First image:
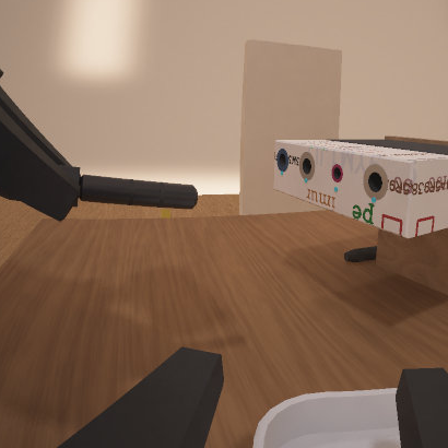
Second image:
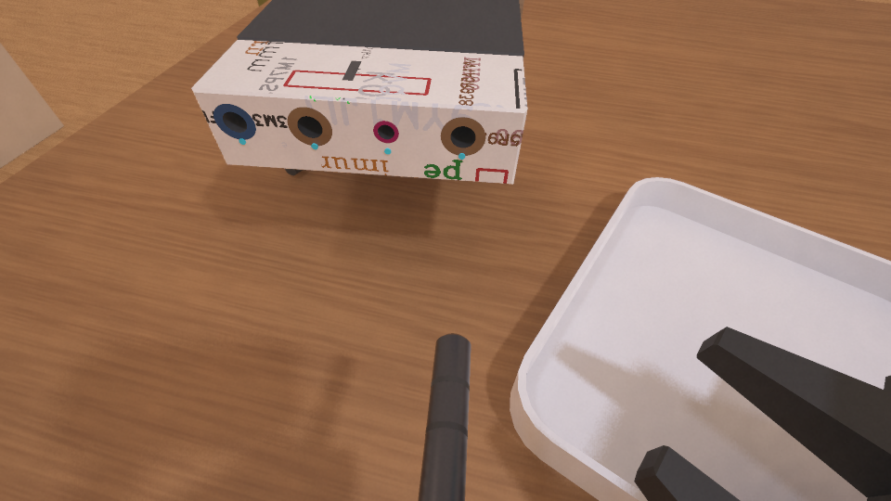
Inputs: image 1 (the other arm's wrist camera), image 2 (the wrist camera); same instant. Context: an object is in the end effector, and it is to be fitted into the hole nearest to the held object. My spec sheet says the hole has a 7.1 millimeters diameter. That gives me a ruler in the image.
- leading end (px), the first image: [195, 197]
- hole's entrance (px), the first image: [375, 182]
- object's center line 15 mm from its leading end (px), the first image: [138, 193]
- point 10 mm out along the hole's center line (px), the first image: [353, 184]
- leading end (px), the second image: [453, 340]
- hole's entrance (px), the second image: [463, 137]
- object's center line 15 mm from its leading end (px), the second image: [447, 421]
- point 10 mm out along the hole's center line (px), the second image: [461, 159]
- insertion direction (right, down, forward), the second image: [0.08, -0.76, 0.65]
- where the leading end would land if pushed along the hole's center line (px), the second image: [468, 137]
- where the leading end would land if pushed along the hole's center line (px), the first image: [378, 182]
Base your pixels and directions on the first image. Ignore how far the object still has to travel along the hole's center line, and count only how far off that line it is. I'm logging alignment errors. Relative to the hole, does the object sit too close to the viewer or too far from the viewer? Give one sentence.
It sits too close to the viewer.
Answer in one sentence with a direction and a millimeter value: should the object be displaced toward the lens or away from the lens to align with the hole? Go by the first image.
It should be displaced 1.6 mm away from the lens.
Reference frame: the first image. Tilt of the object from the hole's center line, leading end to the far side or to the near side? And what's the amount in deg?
1 degree to the far side
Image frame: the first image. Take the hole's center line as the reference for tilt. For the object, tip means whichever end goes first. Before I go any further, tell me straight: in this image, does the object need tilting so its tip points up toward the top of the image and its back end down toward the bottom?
Yes
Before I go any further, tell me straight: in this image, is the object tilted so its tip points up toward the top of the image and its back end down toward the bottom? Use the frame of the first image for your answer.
No
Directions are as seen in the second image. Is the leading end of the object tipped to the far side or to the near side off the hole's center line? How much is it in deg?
7 degrees to the far side
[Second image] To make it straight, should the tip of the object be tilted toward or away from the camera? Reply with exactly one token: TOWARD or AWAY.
TOWARD
